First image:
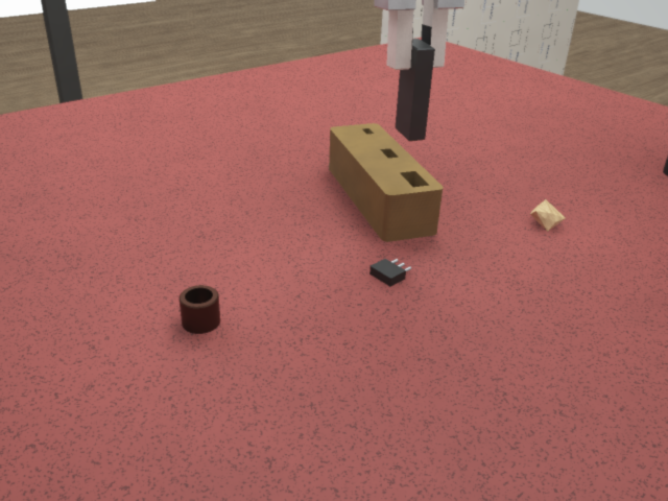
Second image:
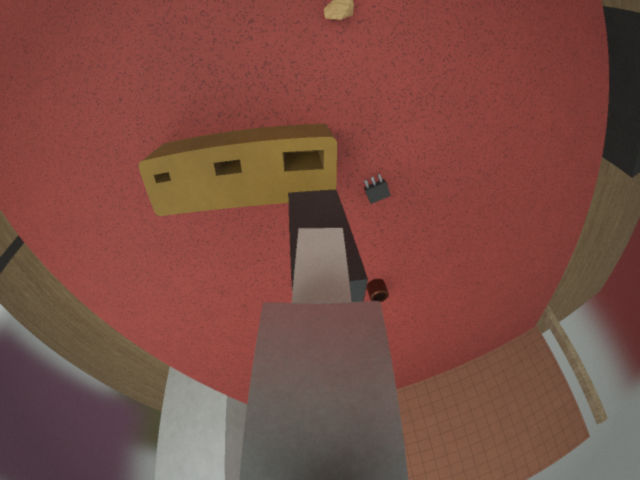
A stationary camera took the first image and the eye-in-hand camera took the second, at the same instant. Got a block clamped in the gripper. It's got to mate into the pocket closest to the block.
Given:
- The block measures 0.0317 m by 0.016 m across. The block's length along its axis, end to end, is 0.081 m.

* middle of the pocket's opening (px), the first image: (414, 178)
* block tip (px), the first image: (409, 134)
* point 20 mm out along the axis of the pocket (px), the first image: (416, 159)
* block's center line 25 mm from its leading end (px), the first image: (412, 107)
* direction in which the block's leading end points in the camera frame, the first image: [-0.03, 0.85, 0.53]
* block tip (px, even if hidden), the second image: (312, 200)
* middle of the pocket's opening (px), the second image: (303, 160)
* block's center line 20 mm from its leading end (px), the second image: (315, 217)
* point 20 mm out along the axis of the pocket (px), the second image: (305, 170)
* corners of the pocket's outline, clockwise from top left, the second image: (282, 152), (323, 149), (324, 169), (284, 171)
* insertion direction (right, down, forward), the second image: [-0.11, -0.62, 0.78]
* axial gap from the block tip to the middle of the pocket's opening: 46.9 mm
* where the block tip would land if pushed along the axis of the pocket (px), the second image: (308, 172)
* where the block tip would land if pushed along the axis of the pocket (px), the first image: (405, 181)

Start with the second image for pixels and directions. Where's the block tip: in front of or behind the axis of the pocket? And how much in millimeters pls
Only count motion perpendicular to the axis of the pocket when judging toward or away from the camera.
11.3 mm behind

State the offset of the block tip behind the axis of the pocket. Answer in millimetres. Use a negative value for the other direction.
11.3

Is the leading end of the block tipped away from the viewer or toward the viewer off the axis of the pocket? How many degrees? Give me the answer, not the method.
0°

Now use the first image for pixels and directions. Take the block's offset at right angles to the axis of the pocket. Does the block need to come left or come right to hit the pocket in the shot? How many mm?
Right, 8.5 mm
